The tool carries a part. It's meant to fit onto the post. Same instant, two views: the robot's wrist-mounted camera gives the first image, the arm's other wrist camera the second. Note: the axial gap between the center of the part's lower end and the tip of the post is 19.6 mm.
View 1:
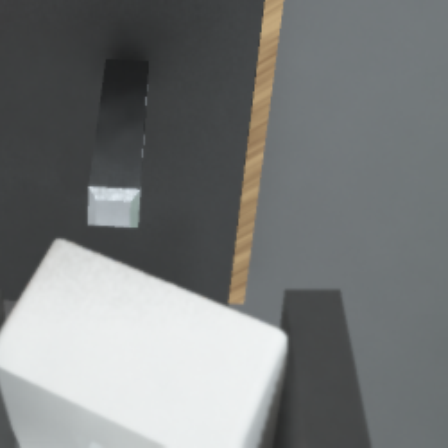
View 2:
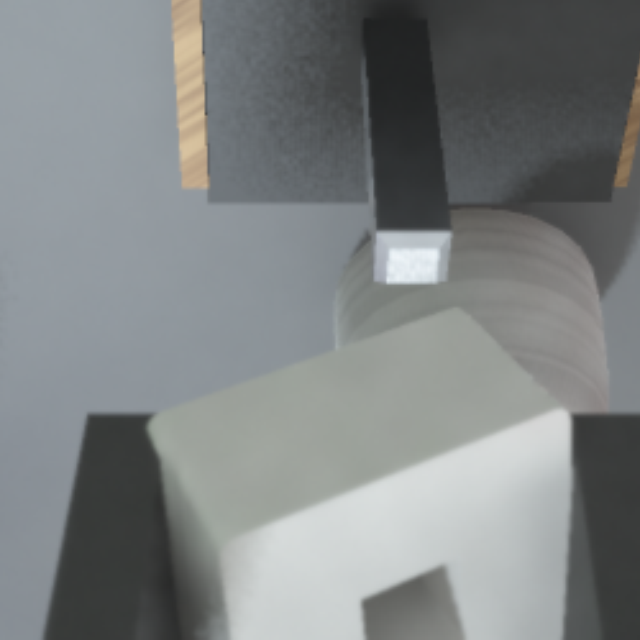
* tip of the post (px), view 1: (113, 213)
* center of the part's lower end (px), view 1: (173, 336)
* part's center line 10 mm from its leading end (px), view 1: (128, 427)
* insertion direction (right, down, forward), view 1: [0.04, -0.52, 0.85]
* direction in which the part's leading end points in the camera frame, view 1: [0.44, -0.69, 0.58]
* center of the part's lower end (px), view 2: (326, 494)
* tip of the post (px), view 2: (412, 266)
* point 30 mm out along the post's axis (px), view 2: (443, 617)
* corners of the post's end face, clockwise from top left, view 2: (389, 249), (439, 249), (435, 282), (386, 282)
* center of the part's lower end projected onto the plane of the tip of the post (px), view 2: (321, 282)
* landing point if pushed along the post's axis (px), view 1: (176, 205)
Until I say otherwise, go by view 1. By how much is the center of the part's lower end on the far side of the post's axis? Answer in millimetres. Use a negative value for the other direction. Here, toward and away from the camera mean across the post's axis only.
-1.9
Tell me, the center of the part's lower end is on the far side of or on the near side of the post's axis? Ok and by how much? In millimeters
near side, 1.9 mm
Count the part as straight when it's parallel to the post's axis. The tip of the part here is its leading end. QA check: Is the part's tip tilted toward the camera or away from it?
The tip is tilted 19° toward the camera.
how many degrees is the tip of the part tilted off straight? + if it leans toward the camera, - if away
+19°
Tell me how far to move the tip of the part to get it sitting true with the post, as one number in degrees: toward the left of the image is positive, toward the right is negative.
23°
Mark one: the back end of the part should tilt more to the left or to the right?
right
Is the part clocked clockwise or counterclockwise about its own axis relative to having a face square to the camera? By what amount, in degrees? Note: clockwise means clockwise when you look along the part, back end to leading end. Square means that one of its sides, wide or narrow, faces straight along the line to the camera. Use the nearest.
counterclockwise, 14°
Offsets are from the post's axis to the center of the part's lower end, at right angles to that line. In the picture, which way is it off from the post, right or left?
right
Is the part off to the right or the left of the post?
It's off to the right.
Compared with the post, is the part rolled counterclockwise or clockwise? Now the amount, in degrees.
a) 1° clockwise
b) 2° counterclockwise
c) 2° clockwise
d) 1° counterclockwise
b
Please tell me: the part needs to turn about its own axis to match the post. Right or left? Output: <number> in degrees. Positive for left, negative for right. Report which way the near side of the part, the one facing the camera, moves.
-2
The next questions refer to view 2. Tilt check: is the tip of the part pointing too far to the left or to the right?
left
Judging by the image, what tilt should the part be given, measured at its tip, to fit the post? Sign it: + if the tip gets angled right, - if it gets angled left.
24°
